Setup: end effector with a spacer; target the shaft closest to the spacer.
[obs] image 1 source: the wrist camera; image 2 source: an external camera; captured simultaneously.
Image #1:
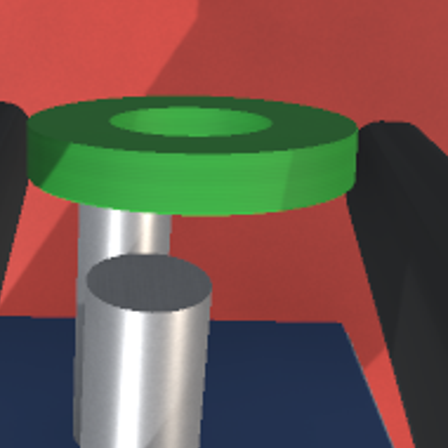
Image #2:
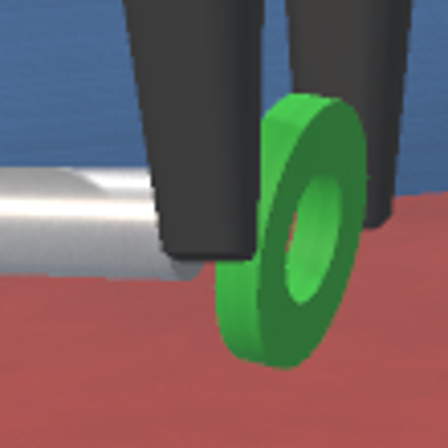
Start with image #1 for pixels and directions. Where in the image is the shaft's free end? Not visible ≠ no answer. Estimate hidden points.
[148, 281]
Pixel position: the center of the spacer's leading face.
[189, 175]
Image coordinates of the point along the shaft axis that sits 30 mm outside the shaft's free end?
[162, 51]
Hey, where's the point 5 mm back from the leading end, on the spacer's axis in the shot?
[190, 134]
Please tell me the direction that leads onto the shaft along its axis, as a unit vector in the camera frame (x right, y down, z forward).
[-0.03, 0.91, 0.42]
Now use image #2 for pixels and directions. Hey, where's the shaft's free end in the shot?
[188, 225]
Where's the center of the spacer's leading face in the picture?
[271, 226]
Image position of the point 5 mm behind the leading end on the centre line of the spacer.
[303, 234]
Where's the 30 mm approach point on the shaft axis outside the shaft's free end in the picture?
[379, 231]
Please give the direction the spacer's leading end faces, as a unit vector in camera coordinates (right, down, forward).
[-0.90, -0.24, 0.36]
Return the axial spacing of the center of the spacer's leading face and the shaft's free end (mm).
15 mm
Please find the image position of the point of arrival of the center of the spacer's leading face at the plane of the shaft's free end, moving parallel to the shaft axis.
[176, 224]
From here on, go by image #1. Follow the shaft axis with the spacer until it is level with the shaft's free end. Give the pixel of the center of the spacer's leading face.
[181, 285]
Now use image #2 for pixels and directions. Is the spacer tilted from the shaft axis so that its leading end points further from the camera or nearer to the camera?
nearer
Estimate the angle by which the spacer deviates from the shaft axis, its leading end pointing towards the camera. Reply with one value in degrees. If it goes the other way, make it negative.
3
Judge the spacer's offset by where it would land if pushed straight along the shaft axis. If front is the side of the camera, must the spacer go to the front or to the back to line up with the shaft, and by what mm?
To the back, 4 mm.
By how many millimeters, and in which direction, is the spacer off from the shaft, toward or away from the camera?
4 mm toward the camera
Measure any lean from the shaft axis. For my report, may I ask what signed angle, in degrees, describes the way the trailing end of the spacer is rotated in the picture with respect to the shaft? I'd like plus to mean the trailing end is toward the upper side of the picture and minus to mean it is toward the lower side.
-10°
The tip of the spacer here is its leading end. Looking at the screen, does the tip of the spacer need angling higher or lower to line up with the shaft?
Lower
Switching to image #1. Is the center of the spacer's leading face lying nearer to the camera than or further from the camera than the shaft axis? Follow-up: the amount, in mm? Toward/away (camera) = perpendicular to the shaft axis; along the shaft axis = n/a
nearer, 1 mm
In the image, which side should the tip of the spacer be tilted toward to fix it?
Left
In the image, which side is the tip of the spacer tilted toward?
Right
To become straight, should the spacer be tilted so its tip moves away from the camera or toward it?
It should be tilted so its tip moves away from the camera.
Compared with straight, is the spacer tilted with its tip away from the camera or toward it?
It's tilted with its tip toward the camera.
